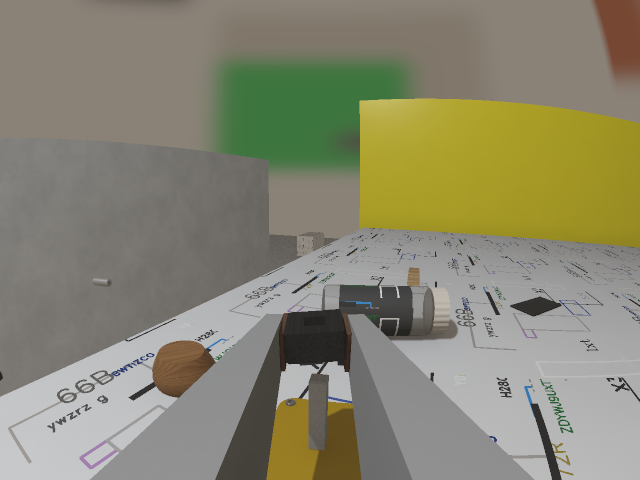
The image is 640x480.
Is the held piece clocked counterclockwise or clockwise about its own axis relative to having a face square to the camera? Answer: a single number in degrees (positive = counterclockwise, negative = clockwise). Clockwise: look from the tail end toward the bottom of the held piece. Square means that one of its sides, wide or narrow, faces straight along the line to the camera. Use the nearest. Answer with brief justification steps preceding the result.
Across its bottom, its midline runs from [289, 350] to [343, 347]
Square to the camera, that would run from [289, 351] to [343, 346]
So it's rolled about 2° clockwise
Answer: -2
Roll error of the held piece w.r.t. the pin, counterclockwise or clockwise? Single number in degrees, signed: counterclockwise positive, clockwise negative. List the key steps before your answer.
Across its bottom, its midline runs from [289, 350] to [343, 347]
Matched to the pin, that would run from [289, 348] to [343, 349]
So it's rolled about 10° counterclockwise
Answer: 10
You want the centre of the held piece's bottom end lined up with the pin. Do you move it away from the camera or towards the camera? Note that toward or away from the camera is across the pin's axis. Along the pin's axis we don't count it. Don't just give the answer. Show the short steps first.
Bottom at [316, 349], pin at [318, 377]
Gap along the axis ≈ 13.9 mm
Pushed straight on, it lands at [316, 383]
Its miss has a component of 6.2 px towards the camera
Scale that way ≈ 1.6 px/mm
Offset = 6.2 / 1.6 = 3.9 mm
Answer: Away
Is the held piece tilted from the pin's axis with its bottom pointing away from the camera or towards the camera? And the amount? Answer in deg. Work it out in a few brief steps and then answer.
If it were straight, the held piece would be seen about 61° from end-on
It's seen about 61° from end-on
Its tail end leans 61 - 61 = 0°
Answer: 0°
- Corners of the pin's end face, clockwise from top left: [313, 373], [326, 374], [324, 382], [310, 380]
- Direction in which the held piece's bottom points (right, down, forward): [0.08, 0.98, 0.16]
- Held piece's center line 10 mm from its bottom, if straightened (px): [316, 321]
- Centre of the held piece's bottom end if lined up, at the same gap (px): [319, 343]
